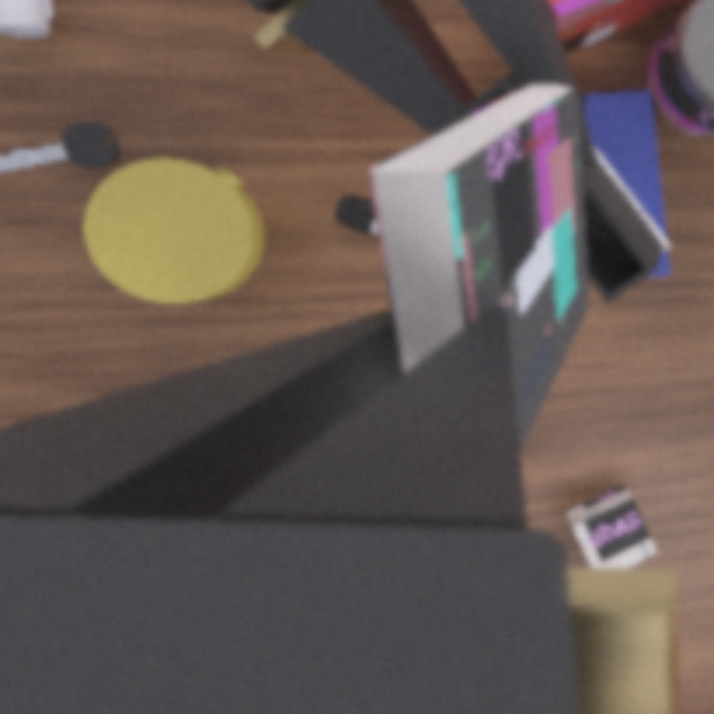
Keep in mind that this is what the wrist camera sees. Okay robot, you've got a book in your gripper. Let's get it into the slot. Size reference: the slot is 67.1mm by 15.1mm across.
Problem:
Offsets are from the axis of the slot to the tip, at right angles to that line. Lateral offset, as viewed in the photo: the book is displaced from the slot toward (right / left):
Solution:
Right
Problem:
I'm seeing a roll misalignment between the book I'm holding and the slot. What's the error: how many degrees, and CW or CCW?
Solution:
36.6° CW
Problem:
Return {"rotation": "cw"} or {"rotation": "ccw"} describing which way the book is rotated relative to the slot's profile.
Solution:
{"rotation": "cw"}
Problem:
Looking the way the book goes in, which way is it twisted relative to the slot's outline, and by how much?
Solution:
Clockwise, 36.6°
